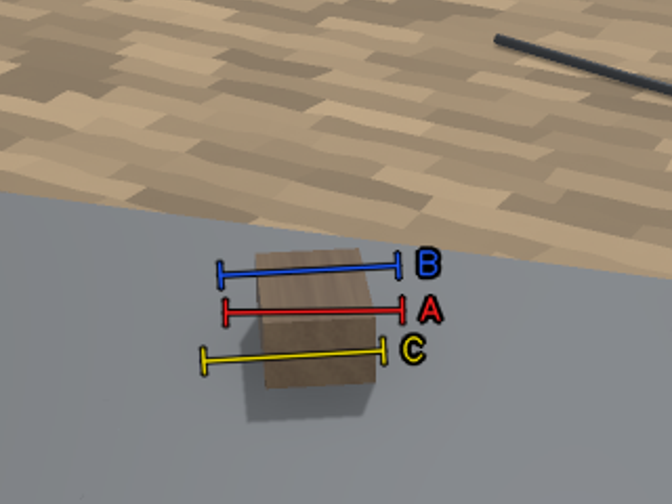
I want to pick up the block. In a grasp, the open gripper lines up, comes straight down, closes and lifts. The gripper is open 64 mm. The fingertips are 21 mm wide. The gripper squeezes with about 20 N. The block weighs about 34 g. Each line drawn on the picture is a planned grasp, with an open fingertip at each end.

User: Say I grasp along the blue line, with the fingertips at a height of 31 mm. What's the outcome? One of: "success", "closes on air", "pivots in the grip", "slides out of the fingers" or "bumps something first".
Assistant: closes on air
